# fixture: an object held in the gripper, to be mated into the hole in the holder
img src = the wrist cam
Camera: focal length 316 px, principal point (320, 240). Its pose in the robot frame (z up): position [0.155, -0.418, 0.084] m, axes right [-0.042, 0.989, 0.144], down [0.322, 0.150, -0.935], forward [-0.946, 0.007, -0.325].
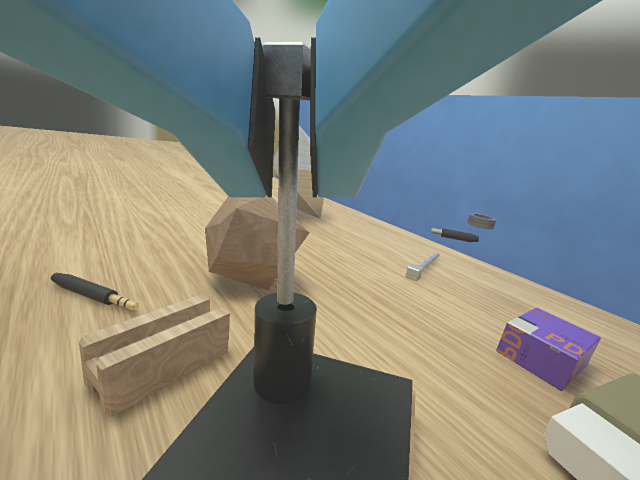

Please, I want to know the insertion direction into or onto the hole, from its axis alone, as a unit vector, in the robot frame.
[0.02, 0.07, -1.00]
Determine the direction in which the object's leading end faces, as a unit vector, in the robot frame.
[-0.05, 0.08, -1.00]
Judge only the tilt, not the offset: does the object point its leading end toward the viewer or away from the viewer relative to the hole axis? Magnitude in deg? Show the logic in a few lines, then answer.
If it were straight, the object would be seen about 61° from end-on
It's seen about 57° from end-on
Its tail end leans 61 - 57 = 4° toward the viewer, so its leading end points away from the viewer
=> Away, 4°
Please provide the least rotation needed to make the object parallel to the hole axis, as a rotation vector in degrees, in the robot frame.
[-1, -4, 0]
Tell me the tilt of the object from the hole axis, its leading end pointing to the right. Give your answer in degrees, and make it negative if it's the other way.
+1
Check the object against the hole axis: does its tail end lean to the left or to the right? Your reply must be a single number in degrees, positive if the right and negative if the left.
-1
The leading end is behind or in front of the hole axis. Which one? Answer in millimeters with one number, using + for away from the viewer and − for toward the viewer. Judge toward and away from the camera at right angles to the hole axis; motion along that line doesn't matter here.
-1.8
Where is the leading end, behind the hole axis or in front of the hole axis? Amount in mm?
In front, 1.8 mm
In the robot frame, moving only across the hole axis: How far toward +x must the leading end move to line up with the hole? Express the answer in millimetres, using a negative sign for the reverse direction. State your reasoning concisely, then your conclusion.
Move to the right ≈ 0.3 mm, along [-0.12, 0.99, 0.07]
Move away from the viewer ≈ 1.8 mm, along [-0.99, -0.12, -0.03]
x: 0.3 × -0.12 + 1.8 × -0.99 = -1.8 mm
=> -1.8
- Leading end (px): (285, 302)
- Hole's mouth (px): (286, 305)
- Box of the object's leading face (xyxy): [279, 298, 290, 305]
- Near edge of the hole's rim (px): (286, 310)
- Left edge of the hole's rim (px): (277, 305)
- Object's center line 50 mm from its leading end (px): (289, 91)
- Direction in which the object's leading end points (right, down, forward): [-0.06, 0.93, 0.37]
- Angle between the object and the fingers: 53°
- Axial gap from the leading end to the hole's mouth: 2.1 mm
